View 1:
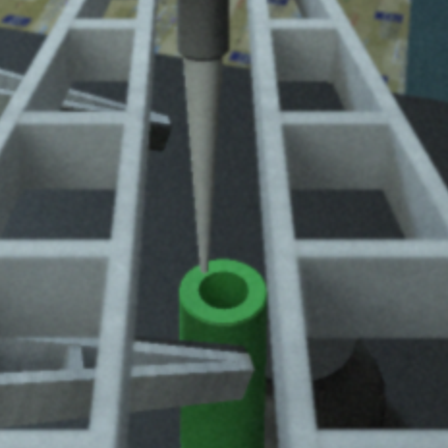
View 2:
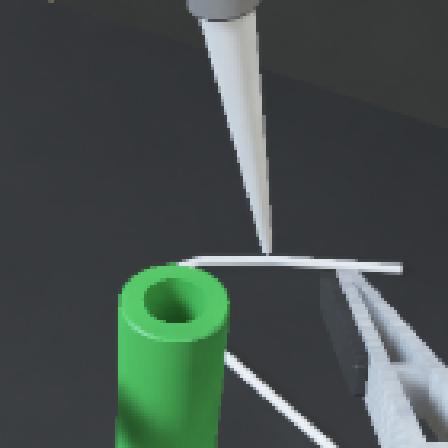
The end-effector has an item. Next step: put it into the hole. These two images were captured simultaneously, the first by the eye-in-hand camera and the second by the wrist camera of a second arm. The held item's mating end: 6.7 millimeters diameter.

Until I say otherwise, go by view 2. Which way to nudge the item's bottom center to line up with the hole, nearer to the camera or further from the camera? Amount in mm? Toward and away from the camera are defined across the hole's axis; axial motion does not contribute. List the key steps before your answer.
View 2: bottom at (267, 250), hole at (175, 300)
View 1: bottom at (204, 270), hole at (223, 289)
Let g be the gap along the axis, d the offset away from view 2's camera, and s the offset to the right in view 2
s ≈ 12.3 mm
In view 2 it looks 7.4 mm out along the axis: 0.71 g + 0.7 d - 0.03 s = 7.4
In view 1 it looks -3.3 mm across the axis (right is positive): 0.99 d + 0.12 s = -3.3
Solving: g = 15.7 mm, d = -4.8 mm
=> 4.8 mm further

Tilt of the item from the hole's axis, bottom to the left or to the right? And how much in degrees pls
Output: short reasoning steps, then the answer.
Bottom at (267, 250)
30 mm back along its center line: (235, 61)
If it were straight, that would be at (289, 63)
The difference has a component of 53.7 px to the left
At about 8.37 px/mm, that's 53.7 / 8.37 = 6.4 mm
Its top leans asin(6.4 / 30) = 12° that way, so its bottom points to the right
=> 12° right
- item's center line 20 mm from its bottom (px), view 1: (203, 156)
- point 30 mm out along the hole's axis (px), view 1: (224, 151)
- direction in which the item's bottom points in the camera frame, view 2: [0.21, 0.78, 0.59]
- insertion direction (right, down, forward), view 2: [0.00, 0.77, 0.64]
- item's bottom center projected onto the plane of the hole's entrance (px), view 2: (257, 331)
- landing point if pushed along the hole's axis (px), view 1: (204, 345)

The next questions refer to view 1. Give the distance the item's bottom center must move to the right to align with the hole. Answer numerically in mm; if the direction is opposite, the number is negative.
+3.4

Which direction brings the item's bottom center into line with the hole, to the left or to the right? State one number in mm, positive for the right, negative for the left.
+3.4
